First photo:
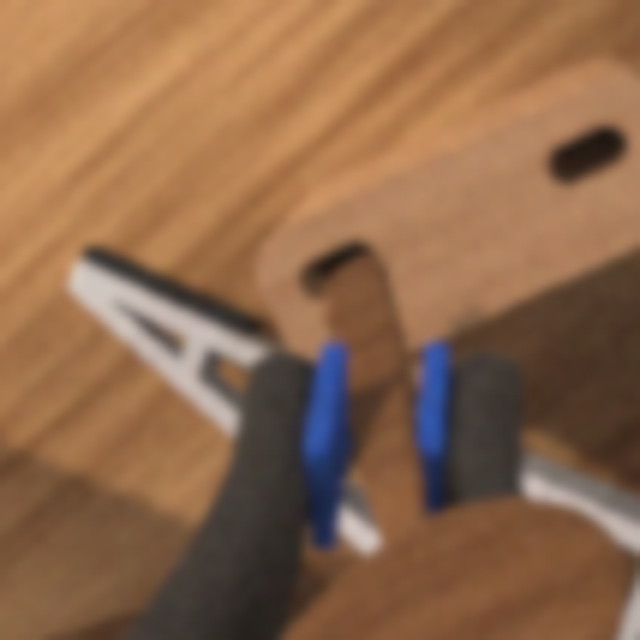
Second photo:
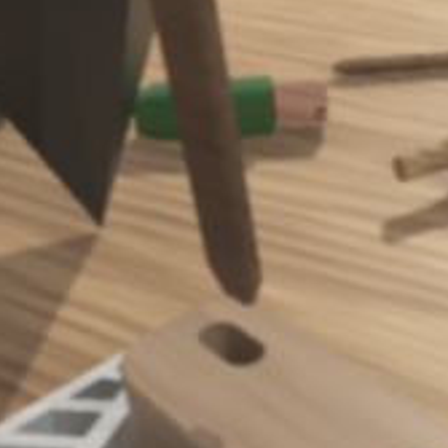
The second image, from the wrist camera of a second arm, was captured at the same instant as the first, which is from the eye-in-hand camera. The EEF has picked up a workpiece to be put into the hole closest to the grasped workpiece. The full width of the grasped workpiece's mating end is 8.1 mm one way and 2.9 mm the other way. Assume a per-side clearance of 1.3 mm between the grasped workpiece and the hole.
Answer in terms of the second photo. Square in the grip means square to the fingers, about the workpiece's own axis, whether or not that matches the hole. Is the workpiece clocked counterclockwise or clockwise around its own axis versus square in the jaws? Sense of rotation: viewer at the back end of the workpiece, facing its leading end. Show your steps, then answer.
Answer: Across its leading end, its midline runs from (233, 299) to (244, 291)
Square in the fingers, that would run from (232, 297) to (246, 293)
So it's rolled about 30° counterclockwise
So: Counterclockwise
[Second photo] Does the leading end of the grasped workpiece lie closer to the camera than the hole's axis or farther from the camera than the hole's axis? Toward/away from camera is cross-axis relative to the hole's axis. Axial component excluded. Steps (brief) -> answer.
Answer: Leading end at (239, 295), hole at (231, 343)
Gap along the axis ≈ 8.8 mm
Pushed straight in, it lands at (248, 352)
Its miss has a component of 12.0 px closer to the camera
Scale that way ≈ 4.9 px/mm
Offset = 12.0 / 4.9 = 2.4 mm
So: Closer
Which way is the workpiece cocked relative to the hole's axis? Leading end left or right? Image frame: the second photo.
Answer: Right
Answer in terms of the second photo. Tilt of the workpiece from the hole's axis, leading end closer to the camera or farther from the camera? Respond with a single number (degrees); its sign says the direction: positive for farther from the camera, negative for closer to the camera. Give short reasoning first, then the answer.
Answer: If it were straight, the workpiece would be seen about 55° from end-on
It's seen about 48° from end-on
Its back end leans 55 - 48 = 7° closer to the camera, so its leading end points farther from the camera
So: 7
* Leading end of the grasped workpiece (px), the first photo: (353, 270)
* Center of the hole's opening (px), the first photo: (338, 270)
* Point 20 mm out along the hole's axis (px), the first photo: (321, 299)
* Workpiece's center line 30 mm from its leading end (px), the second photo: (196, 71)
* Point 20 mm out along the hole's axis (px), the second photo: (208, 206)
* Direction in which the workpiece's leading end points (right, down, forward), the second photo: [0.05, 0.75, 0.66]
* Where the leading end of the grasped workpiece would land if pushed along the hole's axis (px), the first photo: (359, 258)
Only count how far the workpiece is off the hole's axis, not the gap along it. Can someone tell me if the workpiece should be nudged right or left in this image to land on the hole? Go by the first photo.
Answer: It should be nudged left.
